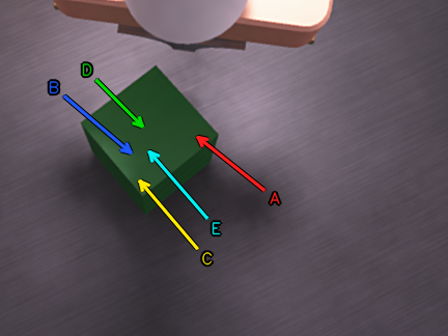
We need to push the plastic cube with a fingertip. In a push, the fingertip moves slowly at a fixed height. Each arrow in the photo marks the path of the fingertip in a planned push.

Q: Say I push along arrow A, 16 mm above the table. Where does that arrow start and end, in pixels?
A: From [263, 189] to [198, 137]

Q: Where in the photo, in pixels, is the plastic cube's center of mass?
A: [150, 143]

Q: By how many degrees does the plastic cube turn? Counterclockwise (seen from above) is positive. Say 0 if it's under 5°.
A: 25
